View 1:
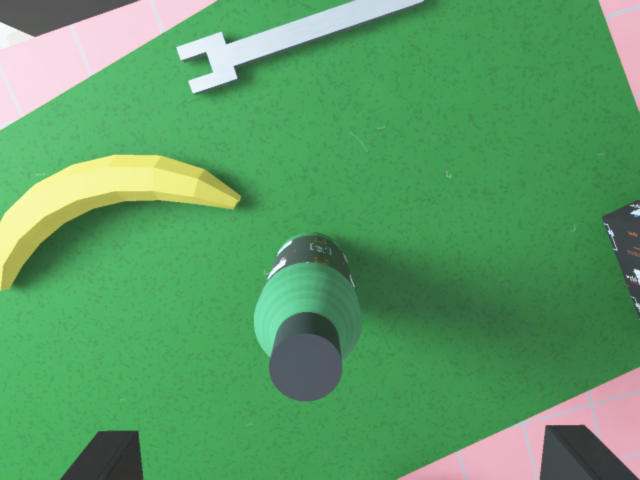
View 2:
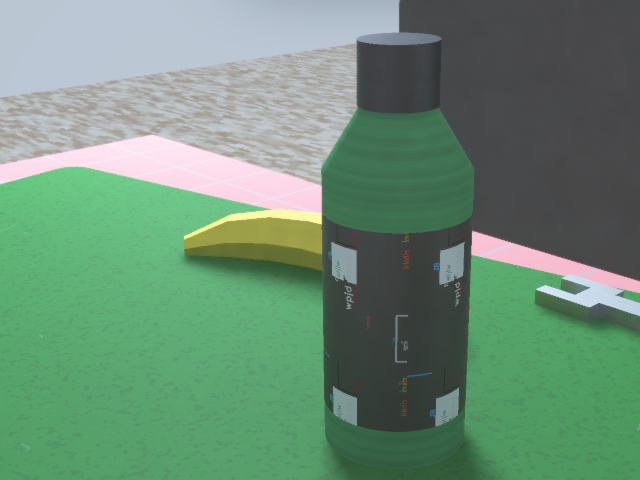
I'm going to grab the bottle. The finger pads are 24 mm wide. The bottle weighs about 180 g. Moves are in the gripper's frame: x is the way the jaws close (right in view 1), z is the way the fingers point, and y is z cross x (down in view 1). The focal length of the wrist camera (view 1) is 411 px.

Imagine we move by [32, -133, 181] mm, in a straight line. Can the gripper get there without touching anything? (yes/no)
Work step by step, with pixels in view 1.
Path of the gripper's tip: [342, 473] to [378, 48]
Height above the table: 210 mm to 29 mm
Nothing is in the way.
Answer: yes
